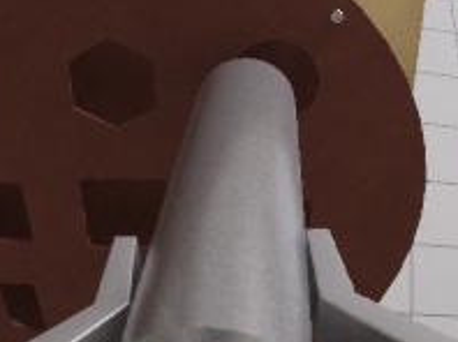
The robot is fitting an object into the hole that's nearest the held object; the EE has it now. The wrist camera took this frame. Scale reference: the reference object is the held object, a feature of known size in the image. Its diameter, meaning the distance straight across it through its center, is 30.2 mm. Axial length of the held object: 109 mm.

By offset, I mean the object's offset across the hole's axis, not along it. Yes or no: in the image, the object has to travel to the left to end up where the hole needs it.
No
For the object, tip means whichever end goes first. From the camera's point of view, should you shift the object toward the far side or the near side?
The far side
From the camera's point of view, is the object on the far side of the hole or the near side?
The near side
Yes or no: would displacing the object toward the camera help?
No
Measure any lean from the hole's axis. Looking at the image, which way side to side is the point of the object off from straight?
Right
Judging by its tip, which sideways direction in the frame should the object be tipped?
Left
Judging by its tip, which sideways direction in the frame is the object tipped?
Right
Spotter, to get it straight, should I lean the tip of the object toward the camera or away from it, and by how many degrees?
Toward the camera, 3.0°
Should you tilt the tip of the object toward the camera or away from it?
toward
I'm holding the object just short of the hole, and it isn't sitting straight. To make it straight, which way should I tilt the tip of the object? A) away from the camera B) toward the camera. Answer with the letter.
B
